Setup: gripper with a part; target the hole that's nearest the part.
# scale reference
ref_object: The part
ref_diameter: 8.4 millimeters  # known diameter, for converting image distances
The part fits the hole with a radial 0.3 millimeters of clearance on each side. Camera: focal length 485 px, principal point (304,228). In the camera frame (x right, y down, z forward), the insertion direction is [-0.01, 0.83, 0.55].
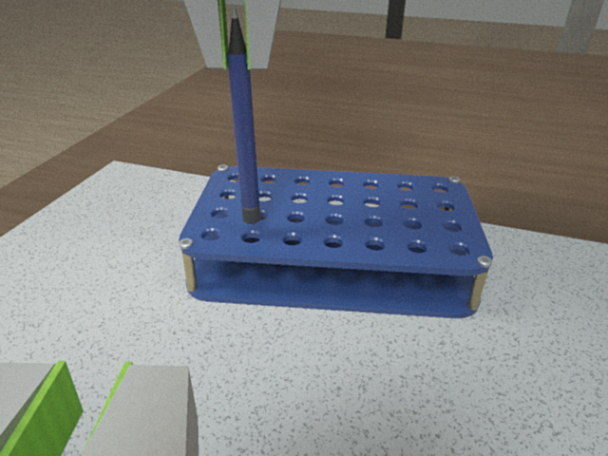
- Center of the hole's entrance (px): (251,236)
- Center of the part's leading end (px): (251,220)
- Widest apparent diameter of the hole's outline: 19 px
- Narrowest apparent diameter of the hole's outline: 11 px
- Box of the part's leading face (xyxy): [245, 216, 258, 224]
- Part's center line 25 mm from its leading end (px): (247,173)
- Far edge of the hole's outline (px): (251,231)
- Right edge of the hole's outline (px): (261,236)
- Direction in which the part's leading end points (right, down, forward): [0.01, 0.83, 0.56]
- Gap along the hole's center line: 0.85 cm
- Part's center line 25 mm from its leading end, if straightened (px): (249,172)
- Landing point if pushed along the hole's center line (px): (252,235)
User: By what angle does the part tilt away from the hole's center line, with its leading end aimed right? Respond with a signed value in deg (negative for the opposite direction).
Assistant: 1
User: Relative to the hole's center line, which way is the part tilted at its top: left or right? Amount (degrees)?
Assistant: 1° left
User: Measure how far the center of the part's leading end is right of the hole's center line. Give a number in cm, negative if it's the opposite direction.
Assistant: 0.05
